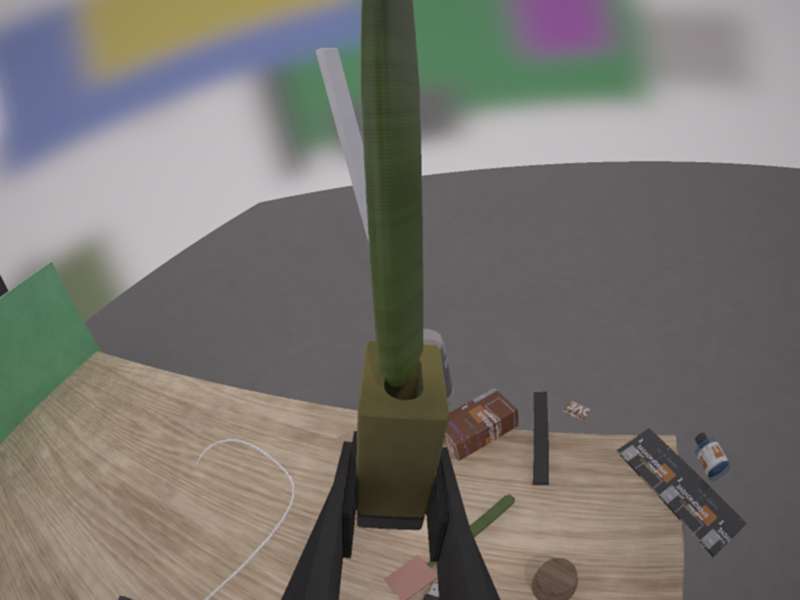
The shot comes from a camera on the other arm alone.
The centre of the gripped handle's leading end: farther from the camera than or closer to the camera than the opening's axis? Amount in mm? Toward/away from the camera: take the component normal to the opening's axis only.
closer, 3 mm
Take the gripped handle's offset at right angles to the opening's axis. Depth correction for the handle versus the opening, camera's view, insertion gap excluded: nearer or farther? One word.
farther
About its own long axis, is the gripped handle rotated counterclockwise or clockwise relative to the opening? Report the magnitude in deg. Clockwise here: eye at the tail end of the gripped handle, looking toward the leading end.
clockwise, 28°
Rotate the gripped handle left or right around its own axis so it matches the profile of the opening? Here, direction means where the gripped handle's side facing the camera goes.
right
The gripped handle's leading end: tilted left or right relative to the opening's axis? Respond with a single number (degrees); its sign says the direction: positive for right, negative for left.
6
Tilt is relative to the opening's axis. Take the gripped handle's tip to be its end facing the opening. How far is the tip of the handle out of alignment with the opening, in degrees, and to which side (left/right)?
6 degrees, right
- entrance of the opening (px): (403, 375)
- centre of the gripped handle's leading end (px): (402, 374)
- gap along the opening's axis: 2 mm
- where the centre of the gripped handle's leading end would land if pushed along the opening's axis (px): (401, 383)
